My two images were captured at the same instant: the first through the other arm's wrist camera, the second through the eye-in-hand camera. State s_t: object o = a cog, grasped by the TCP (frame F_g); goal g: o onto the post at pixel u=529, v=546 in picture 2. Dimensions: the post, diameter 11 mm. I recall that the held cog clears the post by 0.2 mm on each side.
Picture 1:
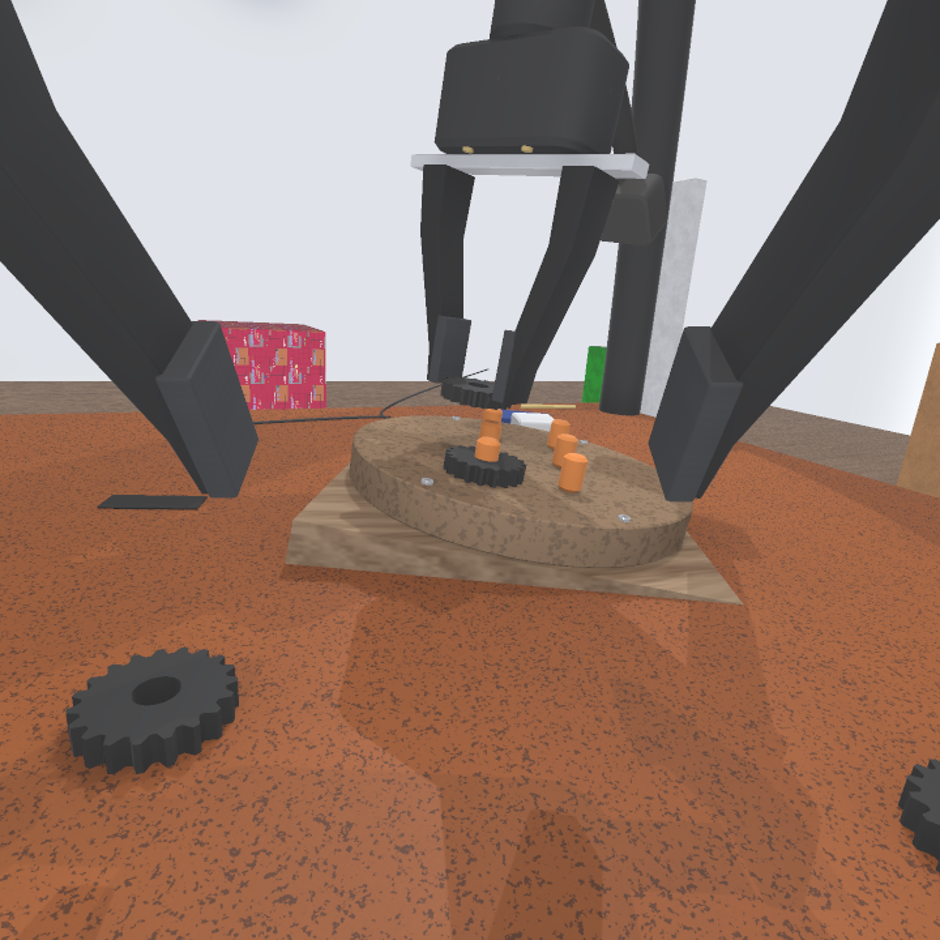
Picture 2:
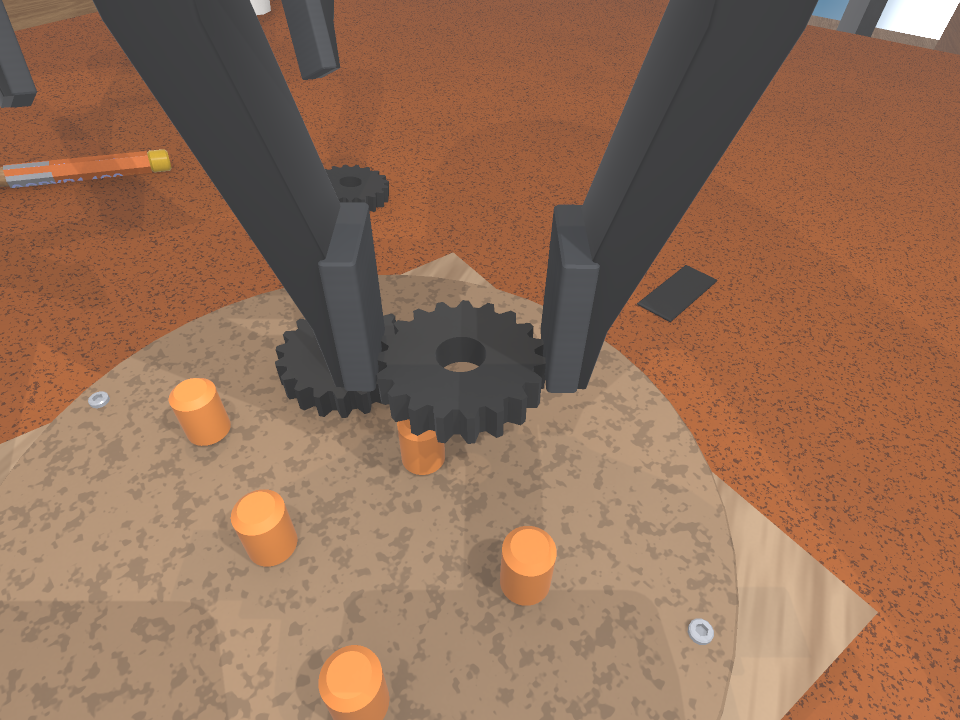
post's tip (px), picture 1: (494, 408)
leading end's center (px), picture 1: (476, 400)
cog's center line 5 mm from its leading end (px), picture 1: (477, 390)
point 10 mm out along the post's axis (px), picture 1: (497, 391)
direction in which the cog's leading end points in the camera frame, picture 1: [-0.16, 0.93, 0.32]
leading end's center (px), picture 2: (461, 379)
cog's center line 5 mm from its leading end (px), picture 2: (461, 363)
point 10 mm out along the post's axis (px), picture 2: (533, 520)
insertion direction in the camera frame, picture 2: [-0.01, 0.70, 0.72]
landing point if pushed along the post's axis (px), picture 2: (462, 405)
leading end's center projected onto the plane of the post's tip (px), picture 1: (472, 417)

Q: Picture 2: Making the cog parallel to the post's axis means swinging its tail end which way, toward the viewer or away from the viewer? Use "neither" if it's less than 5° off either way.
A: neither

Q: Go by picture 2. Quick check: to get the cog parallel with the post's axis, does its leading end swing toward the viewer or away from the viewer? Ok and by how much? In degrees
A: away, 2°

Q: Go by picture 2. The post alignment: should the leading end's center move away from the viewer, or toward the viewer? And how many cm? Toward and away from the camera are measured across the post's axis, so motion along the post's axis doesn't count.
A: toward, 3.60 cm

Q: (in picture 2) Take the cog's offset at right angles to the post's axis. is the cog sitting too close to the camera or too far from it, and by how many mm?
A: too far from the camera, 36.0 mm
